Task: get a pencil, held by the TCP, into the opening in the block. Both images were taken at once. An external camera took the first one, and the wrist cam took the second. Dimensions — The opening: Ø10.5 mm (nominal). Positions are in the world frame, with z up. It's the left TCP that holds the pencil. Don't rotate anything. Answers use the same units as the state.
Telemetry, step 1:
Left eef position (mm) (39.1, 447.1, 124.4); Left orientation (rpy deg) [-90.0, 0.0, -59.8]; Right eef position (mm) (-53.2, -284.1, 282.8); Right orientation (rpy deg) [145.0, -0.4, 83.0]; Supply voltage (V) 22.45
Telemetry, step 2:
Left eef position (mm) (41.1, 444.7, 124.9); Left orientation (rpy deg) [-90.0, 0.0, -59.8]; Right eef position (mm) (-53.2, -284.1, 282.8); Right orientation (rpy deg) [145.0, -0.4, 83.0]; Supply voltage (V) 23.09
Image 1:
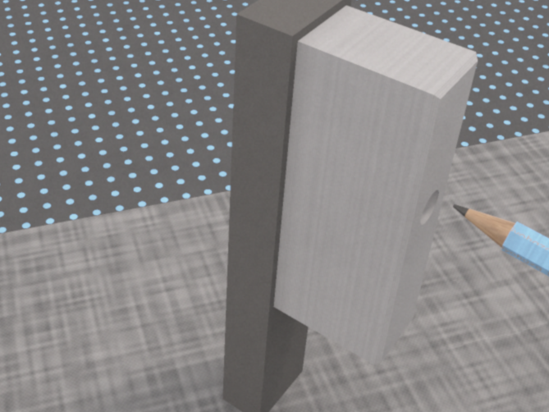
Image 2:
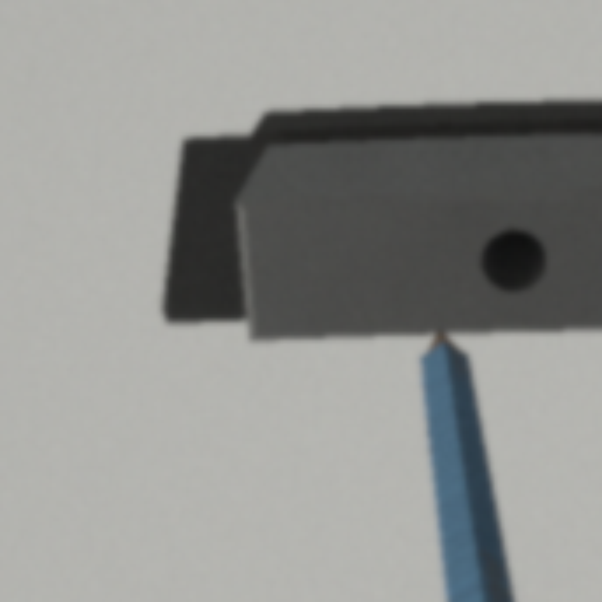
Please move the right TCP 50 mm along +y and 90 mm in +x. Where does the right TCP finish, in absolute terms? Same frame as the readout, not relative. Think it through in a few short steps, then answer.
Now at (-53.2, -284.1, 282.8)
Move by (90.0, 50.0, 0.0)
x: -53.2 + 90.0 = 36.8
y: -284.1 + 50.0 = -234.1
z: 282.8 + 0.0 = 282.8
=> (36.8, -234.1, 282.8)

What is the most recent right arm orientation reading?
[145.0, -0.4, 83.0]
